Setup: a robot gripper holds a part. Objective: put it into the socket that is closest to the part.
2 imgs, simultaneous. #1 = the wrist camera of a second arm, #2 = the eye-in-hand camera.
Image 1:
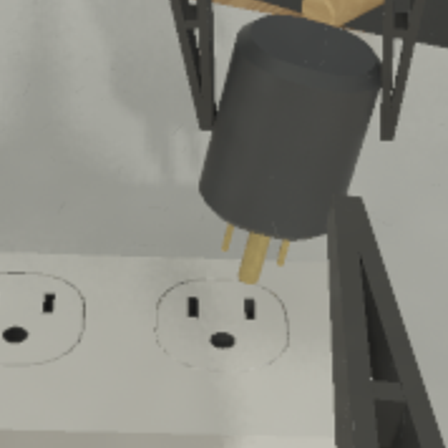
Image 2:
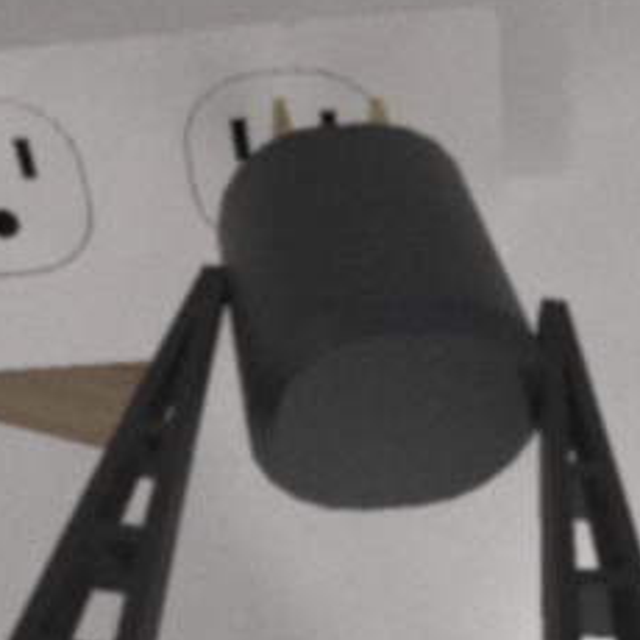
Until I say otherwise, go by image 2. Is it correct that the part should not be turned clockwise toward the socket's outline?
Yes
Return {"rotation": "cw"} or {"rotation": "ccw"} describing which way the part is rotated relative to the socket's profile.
{"rotation": "cw"}
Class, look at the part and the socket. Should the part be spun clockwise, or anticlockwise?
anticlockwise
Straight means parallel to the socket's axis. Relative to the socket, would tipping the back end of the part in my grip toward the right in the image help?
No
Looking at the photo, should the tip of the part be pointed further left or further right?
It should be pointed further right.
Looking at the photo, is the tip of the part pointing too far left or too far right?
It's pointing too far left.
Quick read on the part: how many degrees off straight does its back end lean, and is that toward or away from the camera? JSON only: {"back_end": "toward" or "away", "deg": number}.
{"back_end": "toward", "deg": 4}
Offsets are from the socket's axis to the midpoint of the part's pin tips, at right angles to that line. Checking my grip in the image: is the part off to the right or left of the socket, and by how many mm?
Right, 4.6 mm
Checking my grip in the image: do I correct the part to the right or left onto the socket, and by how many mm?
Left, 4.6 mm
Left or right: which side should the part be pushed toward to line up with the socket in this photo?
left
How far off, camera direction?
9.0 mm too close to the camera.
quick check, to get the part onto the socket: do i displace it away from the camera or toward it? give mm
away from the camera, 9.0 mm
